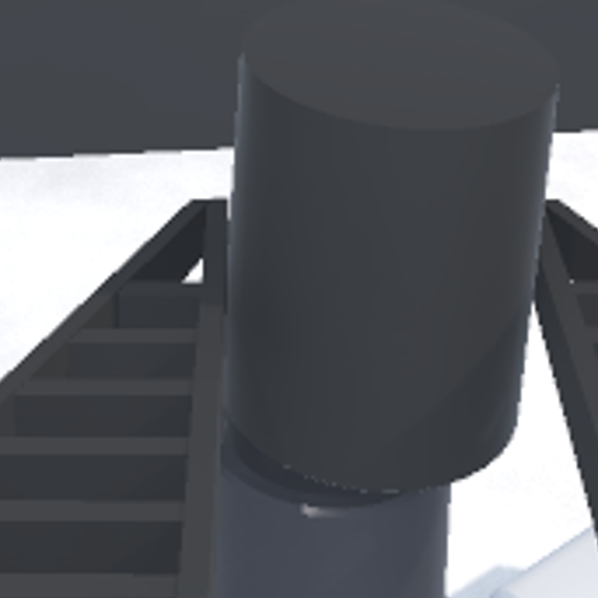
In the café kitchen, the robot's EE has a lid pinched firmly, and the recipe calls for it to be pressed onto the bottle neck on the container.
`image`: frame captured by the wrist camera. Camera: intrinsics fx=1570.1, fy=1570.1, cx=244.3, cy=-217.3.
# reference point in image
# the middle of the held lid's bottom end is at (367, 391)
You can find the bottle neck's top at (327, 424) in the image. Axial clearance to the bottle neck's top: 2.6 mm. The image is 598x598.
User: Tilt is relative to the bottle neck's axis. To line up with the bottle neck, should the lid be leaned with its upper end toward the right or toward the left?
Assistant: Its upper end should be leaned toward the left.
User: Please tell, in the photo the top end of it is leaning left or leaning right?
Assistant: right
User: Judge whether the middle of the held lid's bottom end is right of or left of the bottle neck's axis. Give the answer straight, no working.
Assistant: right
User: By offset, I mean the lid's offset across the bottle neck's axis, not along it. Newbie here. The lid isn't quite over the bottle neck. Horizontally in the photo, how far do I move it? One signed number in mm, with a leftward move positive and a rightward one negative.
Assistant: +3.3 mm
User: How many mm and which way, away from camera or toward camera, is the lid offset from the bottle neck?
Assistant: 1.0 mm away from the camera.
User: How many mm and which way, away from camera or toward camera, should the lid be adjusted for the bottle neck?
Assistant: 1.0 mm toward the camera.
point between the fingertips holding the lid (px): (373, 223)
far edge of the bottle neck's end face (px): (331, 351)
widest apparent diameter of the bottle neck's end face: 241 px
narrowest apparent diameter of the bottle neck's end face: 156 px
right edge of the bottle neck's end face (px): (448, 432)
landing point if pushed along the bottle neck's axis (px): (366, 418)
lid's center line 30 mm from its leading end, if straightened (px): (380, 59)
